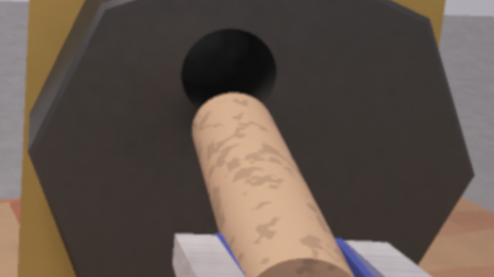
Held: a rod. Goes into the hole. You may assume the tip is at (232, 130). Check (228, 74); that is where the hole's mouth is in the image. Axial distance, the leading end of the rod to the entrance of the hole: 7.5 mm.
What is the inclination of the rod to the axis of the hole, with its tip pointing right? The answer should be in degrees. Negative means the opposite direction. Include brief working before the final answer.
Tip at (232, 130)
50 mm back along its center line: (284, 262)
If it were straight, that would be at (302, 239)
The difference has a component of 16.1 px left
At about 6.52 px/mm, that's 16.1 / 6.52 = 2.5 mm
Its rear end leans asin(2.5 / 50) = 3° that way, so its tip points right
Answer: 3
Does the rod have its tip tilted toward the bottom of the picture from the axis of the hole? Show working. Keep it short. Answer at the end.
Tip at (232, 130)
50 mm back along its center line: (284, 262)
If it were straight, that would be at (302, 239)
The difference has a component of 23.8 px toward the bottom of the picture
At about 5.9 px/mm, that's 23.8 / 5.9 = 4.0 mm
Its rear end leans asin(4.0 / 50) = 5° that way, so its tip points toward the top of the picture
Answer: No
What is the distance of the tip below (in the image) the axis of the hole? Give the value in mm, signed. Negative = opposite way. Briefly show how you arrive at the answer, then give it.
Tip at (232, 130), hole at (228, 74)
Gap along the axis ≈ 7.5 mm
Pushed straight in, it lands at (225, 118)
Its miss has a component of 44.8 px toward the bottom of the picture
Scale that way ≈ 4.35 px/mm
Offset = 44.8 / 4.35 = 10.3 mm
Answer: 10.3
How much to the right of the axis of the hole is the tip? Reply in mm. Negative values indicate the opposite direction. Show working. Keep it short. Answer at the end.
Tip at (232, 130), hole at (228, 74)
Gap along the axis ≈ 7.5 mm
Pushed straight in, it lands at (225, 118)
Its miss has a component of 1.0 px left
Scale that way ≈ 4.61 px/mm
Offset = 1.0 / 4.61 = 0.2 mm
Answer: -0.2
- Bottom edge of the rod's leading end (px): (229, 166)
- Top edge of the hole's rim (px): (231, 28)
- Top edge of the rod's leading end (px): (235, 93)
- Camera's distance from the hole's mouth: 19.4 cm
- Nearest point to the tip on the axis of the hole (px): (236, 83)
